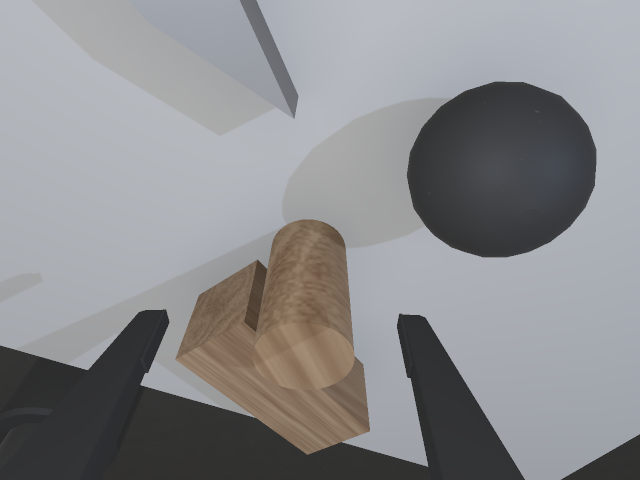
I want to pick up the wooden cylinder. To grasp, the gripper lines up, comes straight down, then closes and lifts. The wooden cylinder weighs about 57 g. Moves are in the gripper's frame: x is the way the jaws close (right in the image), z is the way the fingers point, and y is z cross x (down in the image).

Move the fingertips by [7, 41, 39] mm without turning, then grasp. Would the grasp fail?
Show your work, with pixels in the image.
Open fingertips: [227, 319] and [387, 322]
Their height above the table: 50 mm
Way in: clear.
The fingers overlap it by 23 mm from their tips.
Width at the pads: 40 mm
Once gripped, the pads press on it head-on.
Weight: about 57 g
Center of mass: [306, 296], 2 mm horizontally from the middle of where it's gripped
The pads can hold that.
Answer: No

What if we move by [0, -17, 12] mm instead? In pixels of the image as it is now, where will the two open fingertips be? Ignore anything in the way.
[169, 248] and [399, 253]

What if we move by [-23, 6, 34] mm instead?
[138, 262] and [323, 266]

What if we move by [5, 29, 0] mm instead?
[199, 375] and [402, 378]

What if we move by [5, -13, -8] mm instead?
[166, 303] and [424, 308]

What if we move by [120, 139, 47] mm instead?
[435, 428] and [553, 430]

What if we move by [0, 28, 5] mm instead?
[187, 361] and [385, 364]

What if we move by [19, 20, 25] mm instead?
[247, 307] and [430, 311]
